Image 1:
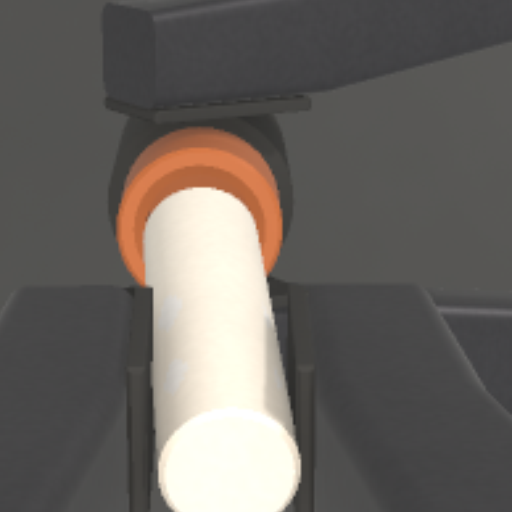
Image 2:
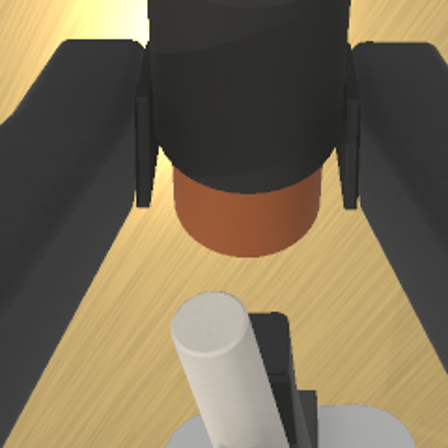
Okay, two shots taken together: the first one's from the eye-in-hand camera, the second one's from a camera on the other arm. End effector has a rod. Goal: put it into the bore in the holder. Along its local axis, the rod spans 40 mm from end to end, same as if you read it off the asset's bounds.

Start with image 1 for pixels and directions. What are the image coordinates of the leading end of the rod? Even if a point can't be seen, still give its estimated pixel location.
(200, 238)

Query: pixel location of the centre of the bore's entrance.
(199, 230)

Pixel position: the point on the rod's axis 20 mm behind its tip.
(213, 344)

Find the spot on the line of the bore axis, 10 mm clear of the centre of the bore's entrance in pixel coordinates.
(199, 253)

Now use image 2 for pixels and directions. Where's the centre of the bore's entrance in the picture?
(247, 199)

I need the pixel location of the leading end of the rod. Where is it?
(208, 321)

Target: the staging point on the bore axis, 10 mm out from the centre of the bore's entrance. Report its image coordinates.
(246, 253)

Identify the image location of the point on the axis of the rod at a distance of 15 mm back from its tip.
(232, 390)

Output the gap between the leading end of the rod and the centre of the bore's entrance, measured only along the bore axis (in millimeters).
24 mm

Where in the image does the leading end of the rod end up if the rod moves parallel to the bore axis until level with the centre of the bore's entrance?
(205, 200)

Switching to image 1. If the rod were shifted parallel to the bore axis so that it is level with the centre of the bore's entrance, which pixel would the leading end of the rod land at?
(202, 183)

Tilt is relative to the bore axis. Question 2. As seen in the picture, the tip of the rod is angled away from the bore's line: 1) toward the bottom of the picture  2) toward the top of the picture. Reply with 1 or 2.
2

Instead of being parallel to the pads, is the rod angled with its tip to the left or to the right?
left

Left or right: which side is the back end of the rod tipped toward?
Right

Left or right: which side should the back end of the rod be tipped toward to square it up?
Left

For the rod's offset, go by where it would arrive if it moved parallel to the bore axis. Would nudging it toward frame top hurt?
Yes

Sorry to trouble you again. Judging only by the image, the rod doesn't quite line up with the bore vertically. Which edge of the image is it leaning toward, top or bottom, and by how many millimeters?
Top, 4 mm

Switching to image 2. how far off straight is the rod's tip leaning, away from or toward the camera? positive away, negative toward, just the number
+3°

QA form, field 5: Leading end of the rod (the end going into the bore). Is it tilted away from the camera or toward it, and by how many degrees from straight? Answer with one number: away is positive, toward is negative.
3°
